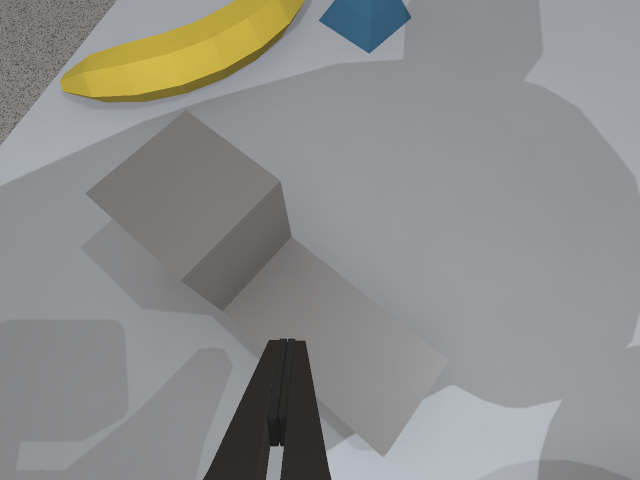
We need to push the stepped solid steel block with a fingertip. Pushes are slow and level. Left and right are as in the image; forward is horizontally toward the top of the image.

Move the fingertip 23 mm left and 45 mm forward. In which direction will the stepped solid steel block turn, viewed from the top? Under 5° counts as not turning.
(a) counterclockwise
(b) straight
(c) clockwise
b

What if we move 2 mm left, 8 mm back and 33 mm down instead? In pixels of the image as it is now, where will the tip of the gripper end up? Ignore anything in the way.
(288, 381)

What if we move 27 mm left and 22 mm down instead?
(217, 355)

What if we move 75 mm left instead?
(39, 351)

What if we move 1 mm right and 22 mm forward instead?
(294, 280)

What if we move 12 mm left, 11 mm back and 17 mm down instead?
(256, 390)

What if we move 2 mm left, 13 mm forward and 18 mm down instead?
(289, 316)

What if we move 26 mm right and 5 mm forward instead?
(373, 333)
